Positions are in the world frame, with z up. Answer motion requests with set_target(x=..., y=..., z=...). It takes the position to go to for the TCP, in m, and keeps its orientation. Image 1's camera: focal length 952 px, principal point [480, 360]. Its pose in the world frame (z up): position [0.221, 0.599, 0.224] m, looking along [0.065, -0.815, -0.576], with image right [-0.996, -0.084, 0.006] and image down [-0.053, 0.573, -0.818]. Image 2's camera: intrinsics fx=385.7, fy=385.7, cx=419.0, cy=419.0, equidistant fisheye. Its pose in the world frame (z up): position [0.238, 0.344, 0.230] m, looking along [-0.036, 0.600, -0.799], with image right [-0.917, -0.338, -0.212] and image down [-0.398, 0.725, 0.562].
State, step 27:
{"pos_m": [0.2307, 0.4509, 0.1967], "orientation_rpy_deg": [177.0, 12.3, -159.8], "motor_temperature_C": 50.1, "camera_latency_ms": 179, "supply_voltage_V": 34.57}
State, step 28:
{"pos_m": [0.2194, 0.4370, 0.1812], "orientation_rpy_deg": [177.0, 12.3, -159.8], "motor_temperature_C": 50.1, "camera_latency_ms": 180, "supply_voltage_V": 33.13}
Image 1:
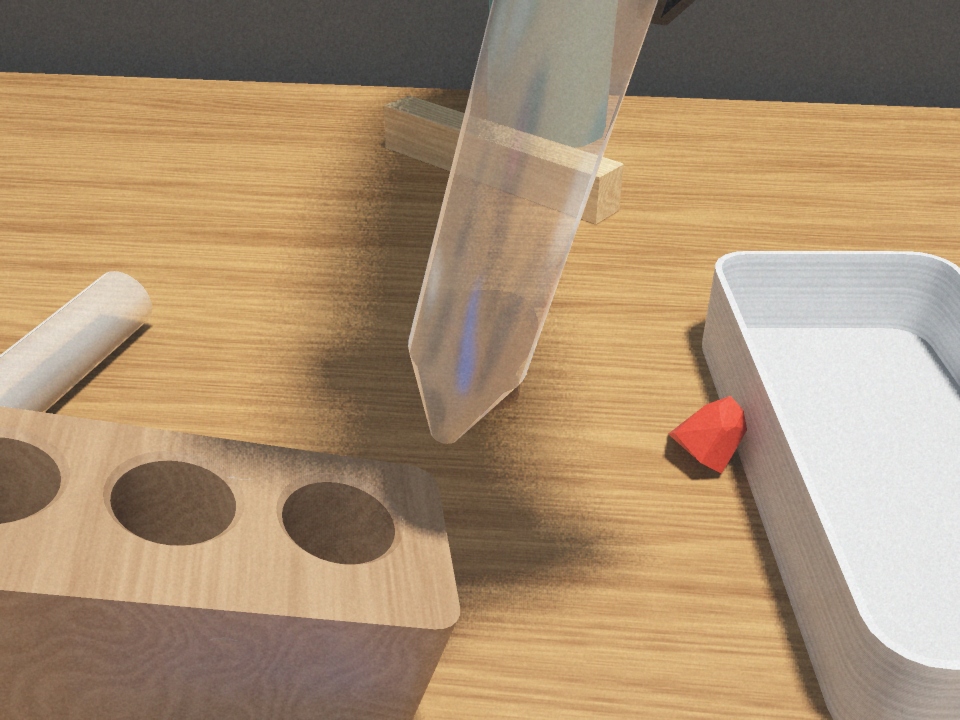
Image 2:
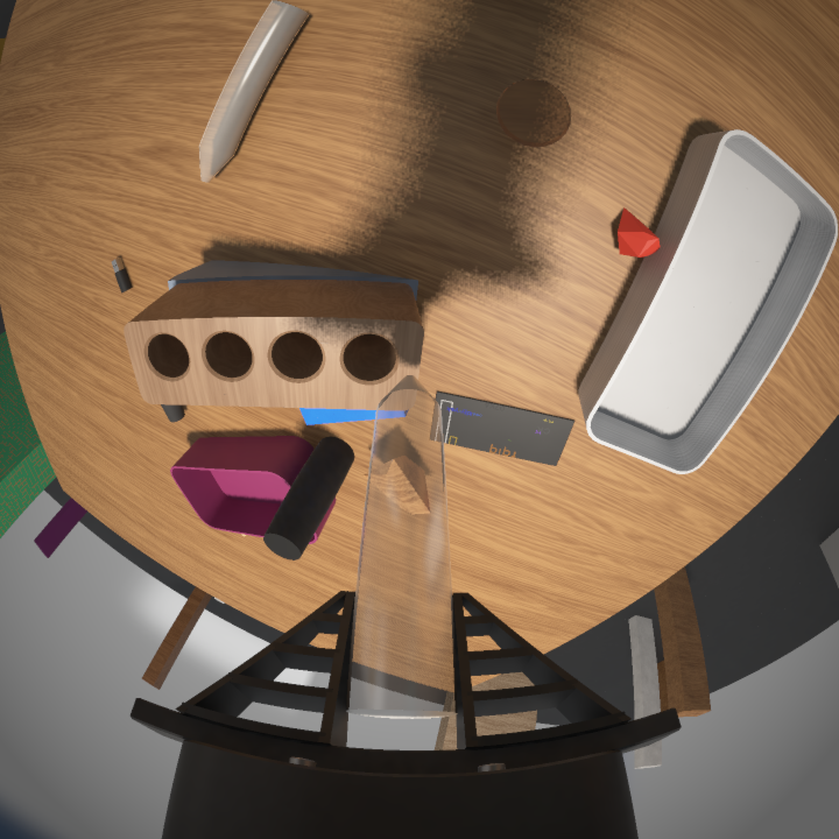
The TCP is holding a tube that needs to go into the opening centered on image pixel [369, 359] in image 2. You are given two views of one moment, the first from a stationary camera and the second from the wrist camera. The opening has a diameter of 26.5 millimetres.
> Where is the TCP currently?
[0.2194, 0.4370, 0.1812]
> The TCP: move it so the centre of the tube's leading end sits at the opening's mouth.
set_target(x=0.2425, y=0.4465, z=0.1627)
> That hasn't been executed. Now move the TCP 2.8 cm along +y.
set_target(x=0.2194, y=0.4650, z=0.1812)
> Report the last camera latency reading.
180 ms
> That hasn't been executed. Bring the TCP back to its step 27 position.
set_target(x=0.2307, y=0.4509, z=0.1967)
